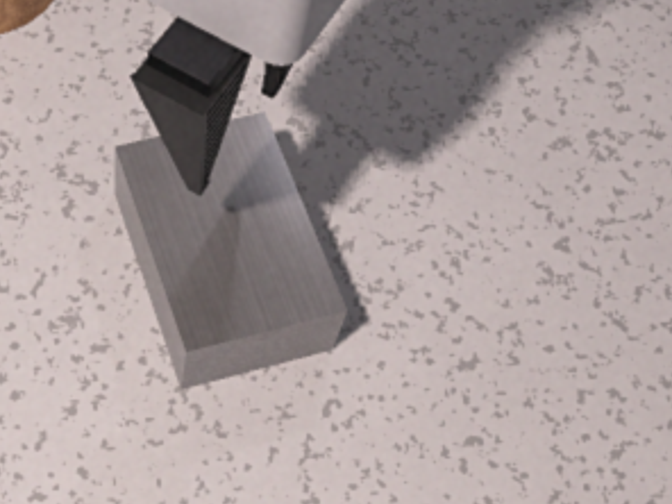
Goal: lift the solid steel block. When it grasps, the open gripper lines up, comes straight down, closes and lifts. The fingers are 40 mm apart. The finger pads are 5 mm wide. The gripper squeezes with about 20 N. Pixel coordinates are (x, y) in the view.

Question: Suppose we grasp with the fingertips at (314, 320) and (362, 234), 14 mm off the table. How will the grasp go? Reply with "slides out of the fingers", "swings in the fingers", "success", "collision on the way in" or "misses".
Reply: collision on the way in
